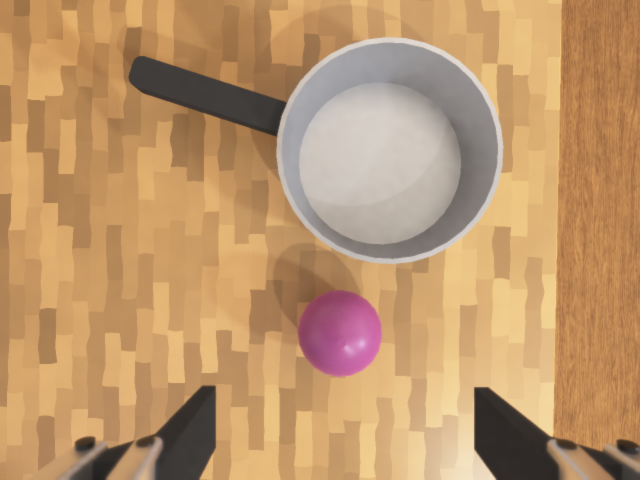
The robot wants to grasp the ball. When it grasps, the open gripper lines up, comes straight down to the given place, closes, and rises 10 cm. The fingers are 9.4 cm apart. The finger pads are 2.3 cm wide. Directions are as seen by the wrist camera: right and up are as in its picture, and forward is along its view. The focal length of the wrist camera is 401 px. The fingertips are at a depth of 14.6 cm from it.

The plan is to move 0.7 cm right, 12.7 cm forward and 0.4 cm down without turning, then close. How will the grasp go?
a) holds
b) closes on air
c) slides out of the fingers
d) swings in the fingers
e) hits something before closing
c

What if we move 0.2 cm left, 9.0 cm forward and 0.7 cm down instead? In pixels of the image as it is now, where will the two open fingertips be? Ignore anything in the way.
(252, 360) and (412, 361)

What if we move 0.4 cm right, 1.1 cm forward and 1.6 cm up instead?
(234, 363) and (473, 364)

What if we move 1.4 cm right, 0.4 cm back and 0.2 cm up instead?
(251, 416) and (516, 417)
